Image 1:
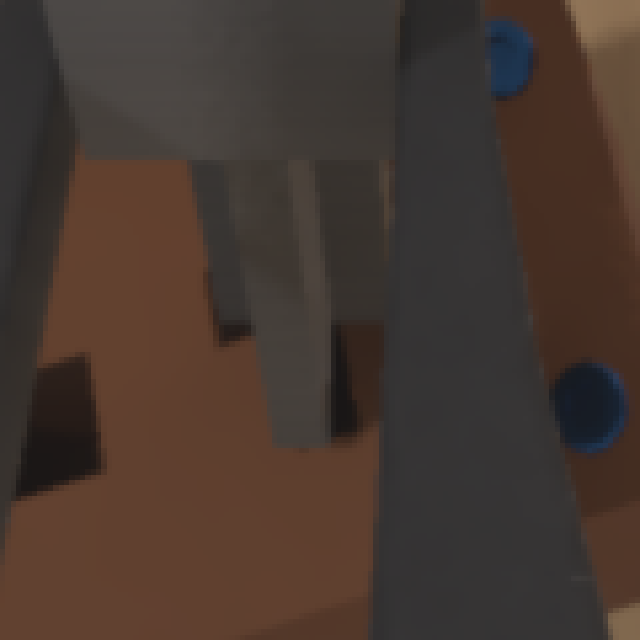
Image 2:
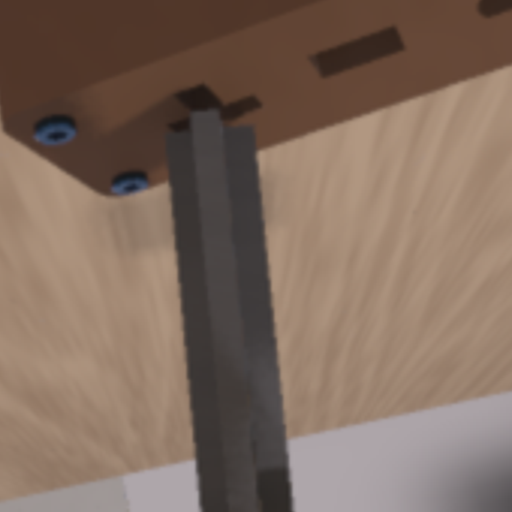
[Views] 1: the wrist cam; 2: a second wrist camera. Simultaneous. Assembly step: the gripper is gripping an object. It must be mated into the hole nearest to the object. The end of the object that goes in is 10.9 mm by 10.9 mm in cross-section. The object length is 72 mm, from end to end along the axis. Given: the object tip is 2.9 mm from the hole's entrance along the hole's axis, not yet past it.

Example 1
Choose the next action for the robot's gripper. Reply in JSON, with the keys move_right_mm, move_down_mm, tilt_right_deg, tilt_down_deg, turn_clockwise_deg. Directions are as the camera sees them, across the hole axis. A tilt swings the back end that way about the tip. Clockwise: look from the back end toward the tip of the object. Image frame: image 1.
{"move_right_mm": -0.3, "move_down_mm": -1.1, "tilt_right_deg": -7, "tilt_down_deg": 7, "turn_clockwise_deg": -15}
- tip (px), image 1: [304, 350]
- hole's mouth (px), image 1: [309, 339]
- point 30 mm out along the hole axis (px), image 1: [213, 231]
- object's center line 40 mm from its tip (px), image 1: [267, 90]
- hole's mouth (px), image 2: [206, 106]
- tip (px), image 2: [208, 124]
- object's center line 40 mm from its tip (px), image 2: [241, 461]
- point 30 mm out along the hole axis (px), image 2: [260, 342]
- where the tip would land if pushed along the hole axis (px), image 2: [203, 103]
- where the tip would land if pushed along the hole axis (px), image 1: [313, 359]
